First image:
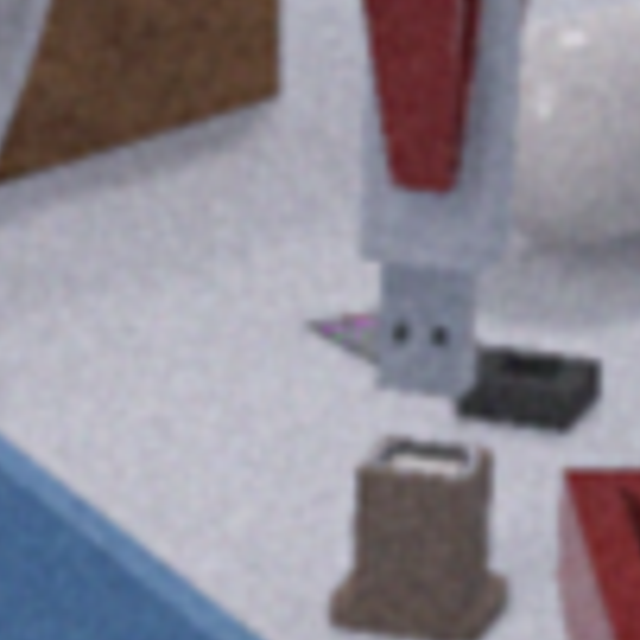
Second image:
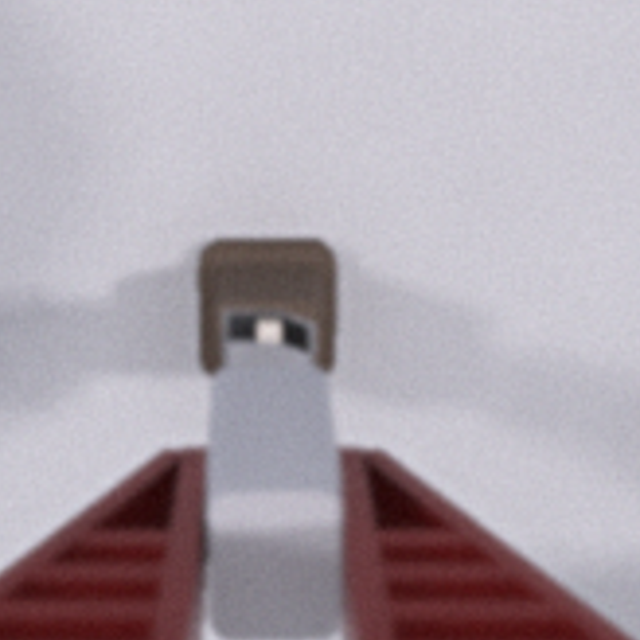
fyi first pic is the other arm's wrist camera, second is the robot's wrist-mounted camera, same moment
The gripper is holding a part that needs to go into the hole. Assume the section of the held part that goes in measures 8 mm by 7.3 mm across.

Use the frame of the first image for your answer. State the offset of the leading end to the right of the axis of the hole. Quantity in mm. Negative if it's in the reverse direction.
0.0
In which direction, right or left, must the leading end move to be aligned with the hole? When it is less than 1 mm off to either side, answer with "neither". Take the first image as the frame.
neither
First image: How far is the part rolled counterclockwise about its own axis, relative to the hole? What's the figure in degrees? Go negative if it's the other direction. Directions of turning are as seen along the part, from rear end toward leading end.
0
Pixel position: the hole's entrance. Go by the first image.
(425, 456)
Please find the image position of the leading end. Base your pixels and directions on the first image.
(428, 383)
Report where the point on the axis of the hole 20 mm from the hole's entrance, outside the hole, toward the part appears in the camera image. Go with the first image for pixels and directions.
(435, 243)
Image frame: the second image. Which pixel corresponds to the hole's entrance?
(269, 356)
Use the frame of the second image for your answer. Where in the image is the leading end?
(268, 382)
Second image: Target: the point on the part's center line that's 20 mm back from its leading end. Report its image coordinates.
(271, 469)
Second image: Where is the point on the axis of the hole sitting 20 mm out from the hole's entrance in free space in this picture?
(272, 436)
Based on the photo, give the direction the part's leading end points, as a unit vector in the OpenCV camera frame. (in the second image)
[-0.01, -0.40, 0.92]
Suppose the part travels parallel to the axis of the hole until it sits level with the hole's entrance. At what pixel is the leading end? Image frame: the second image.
(268, 356)
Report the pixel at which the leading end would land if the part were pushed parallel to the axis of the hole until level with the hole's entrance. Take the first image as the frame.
(425, 456)
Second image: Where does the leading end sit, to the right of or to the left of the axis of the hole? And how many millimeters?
0.1 mm left
